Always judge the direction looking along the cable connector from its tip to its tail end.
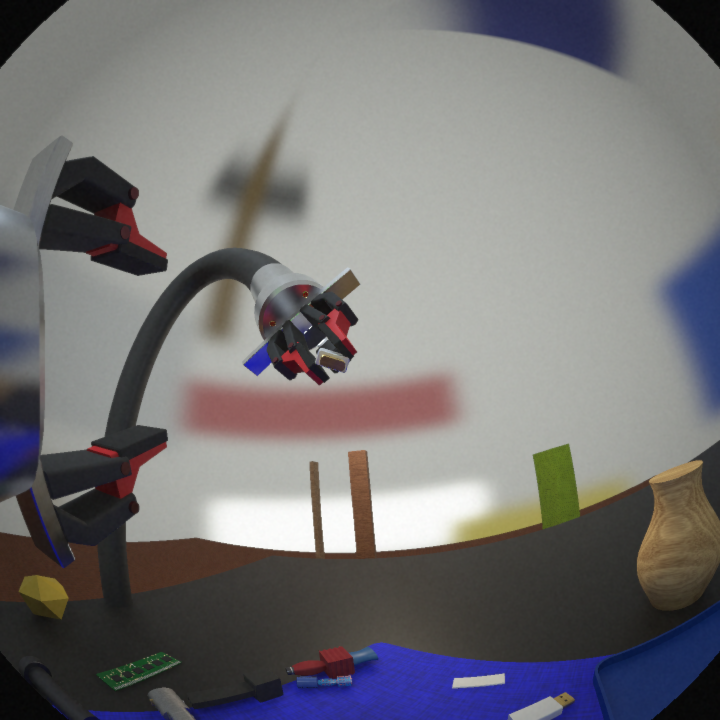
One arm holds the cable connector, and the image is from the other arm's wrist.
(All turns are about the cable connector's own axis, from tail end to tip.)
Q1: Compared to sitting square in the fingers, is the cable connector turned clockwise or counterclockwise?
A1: counterclockwise
